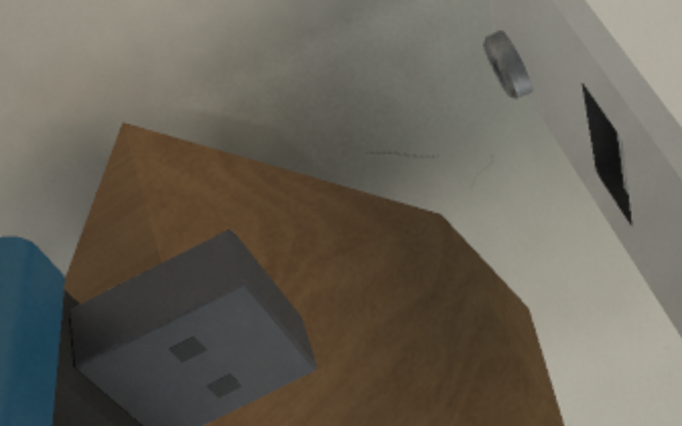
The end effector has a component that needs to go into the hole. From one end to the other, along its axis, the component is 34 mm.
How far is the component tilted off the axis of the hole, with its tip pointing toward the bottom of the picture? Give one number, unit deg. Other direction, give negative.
-2
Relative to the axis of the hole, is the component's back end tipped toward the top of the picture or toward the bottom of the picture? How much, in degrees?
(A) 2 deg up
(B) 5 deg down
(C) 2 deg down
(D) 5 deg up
C
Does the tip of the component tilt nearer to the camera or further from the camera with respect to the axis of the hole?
nearer
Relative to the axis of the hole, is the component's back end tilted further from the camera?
yes
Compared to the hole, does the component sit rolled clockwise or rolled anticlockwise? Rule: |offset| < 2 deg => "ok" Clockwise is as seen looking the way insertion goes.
anticlockwise
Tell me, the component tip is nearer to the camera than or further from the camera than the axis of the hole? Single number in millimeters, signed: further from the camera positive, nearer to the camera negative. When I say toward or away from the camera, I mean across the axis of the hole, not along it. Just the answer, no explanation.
-4
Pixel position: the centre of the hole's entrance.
(607,157)
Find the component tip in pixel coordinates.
(276,300)
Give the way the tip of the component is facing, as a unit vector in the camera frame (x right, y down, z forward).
[0.89, -0.46, -0.06]
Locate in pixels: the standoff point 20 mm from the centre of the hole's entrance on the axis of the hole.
(344,279)
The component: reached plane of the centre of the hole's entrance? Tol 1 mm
no
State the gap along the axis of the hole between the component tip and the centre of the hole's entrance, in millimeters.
24 mm
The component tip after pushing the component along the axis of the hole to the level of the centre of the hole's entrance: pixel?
(614,143)
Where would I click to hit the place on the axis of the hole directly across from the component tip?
(288,305)
